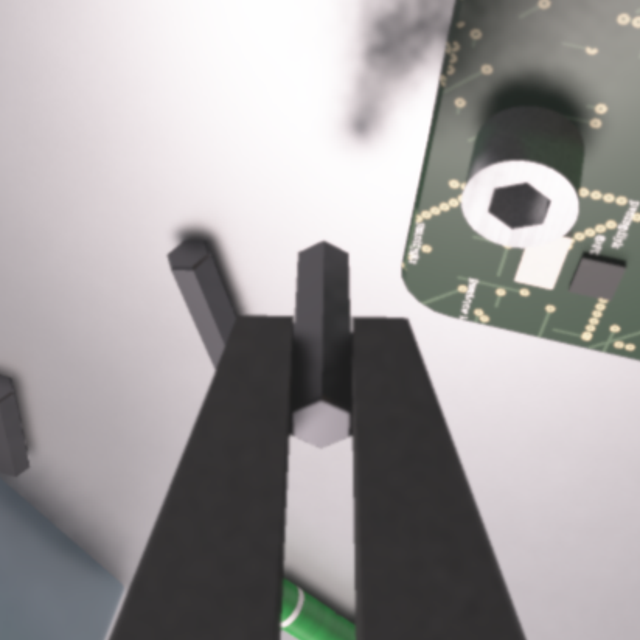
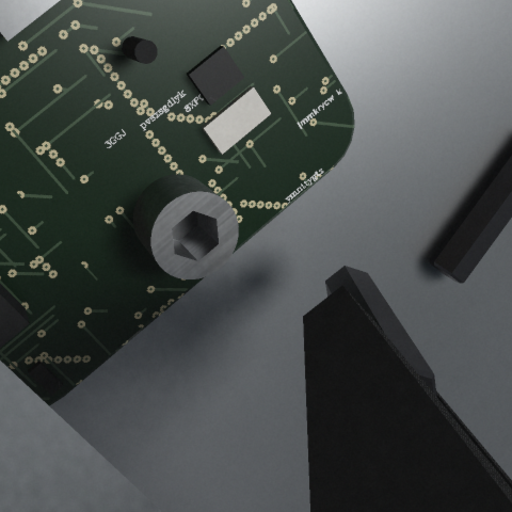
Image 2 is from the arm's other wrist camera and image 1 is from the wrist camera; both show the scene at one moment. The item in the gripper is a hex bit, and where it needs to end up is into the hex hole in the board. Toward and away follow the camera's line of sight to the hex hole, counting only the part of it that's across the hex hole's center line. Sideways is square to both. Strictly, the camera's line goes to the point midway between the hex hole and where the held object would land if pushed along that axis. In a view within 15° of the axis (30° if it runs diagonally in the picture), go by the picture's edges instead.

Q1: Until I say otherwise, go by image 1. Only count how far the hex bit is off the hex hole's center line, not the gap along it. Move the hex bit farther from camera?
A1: No
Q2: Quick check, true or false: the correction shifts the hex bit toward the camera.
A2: True
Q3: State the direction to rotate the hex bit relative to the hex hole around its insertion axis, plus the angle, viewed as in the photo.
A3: clockwise, 5°
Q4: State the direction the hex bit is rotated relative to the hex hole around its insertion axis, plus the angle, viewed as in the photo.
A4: counterclockwise, 5°
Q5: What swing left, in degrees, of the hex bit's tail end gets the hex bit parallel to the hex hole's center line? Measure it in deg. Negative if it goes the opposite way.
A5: 11
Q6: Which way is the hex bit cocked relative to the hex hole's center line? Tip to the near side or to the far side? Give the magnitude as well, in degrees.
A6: far side, 15 degrees
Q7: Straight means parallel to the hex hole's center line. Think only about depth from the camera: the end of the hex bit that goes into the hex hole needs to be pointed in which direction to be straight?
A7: Toward the camera
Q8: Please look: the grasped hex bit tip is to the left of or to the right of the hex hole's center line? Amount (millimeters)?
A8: left, 22 mm
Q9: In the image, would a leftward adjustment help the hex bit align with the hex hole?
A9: No
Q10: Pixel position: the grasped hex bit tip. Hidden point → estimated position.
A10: (323, 263)
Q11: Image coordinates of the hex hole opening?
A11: (519, 206)
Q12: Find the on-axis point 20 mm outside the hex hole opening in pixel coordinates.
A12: (497, 333)
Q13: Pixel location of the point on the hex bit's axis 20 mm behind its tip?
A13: (322, 359)
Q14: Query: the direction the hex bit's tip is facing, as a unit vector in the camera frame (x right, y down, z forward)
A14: [0.02, -0.62, 0.78]
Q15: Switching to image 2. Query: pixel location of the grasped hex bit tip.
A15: (347, 286)
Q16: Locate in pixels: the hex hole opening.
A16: (195, 236)
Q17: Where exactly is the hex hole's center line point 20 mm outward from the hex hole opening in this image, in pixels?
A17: (251, 290)
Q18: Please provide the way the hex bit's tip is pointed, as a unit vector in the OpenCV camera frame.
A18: [-0.01, -0.27, 0.96]
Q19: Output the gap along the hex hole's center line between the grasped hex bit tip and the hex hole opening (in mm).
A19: 4 mm
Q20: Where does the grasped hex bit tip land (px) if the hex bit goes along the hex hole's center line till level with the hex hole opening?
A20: (335, 278)
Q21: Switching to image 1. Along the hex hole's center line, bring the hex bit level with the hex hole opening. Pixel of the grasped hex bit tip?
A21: (329, 243)
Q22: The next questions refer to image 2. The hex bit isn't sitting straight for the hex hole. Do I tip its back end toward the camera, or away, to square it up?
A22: Away
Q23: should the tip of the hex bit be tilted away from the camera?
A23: no
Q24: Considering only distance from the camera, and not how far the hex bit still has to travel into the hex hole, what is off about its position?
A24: It is too far from the camera
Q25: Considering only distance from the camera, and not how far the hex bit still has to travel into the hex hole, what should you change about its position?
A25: Move it closer to the camera
